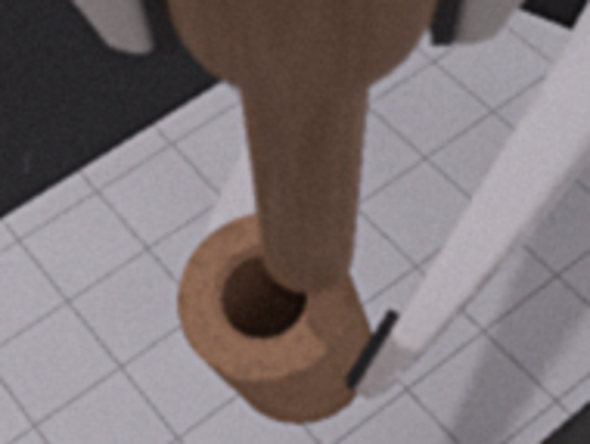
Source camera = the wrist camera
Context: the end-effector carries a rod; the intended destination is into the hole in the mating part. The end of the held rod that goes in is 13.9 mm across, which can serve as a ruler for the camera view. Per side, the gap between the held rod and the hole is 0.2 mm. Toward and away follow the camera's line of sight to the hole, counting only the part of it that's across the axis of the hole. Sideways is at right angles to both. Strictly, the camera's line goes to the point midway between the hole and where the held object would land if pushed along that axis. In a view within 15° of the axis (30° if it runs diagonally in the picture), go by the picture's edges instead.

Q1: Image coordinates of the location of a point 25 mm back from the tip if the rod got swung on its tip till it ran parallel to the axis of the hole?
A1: (276, 181)

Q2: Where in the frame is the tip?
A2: (308, 249)

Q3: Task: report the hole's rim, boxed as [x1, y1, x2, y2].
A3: [219, 252, 306, 337]

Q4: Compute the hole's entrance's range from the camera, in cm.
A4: 17.4 cm

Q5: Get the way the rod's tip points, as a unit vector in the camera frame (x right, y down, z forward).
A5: [0.01, 0.28, 0.96]

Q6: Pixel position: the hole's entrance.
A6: (262, 294)

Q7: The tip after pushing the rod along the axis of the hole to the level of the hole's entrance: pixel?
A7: (320, 275)

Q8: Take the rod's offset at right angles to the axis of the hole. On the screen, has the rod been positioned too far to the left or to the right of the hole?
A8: It has been positioned too far to the right.

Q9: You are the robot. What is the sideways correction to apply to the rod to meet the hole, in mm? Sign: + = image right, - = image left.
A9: -9.6 mm

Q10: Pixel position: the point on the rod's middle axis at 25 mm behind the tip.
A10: (306, 178)

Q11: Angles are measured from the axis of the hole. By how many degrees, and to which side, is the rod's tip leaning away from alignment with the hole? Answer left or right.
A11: 8 degrees, left

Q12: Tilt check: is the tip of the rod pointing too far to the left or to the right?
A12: left

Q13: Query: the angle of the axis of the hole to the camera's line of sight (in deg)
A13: 21 deg

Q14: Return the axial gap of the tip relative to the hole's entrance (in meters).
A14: 0.0123 m

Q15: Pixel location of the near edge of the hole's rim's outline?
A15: (283, 331)

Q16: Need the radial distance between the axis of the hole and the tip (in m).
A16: 0.0098 m
